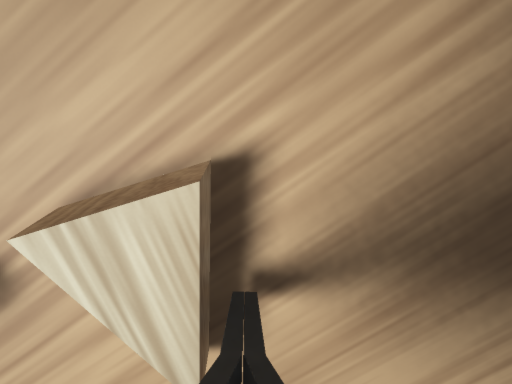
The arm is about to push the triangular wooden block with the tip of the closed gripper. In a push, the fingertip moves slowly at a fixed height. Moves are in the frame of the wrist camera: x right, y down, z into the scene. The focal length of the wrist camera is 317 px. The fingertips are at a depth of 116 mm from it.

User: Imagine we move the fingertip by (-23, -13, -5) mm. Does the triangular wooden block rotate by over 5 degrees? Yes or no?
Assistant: No
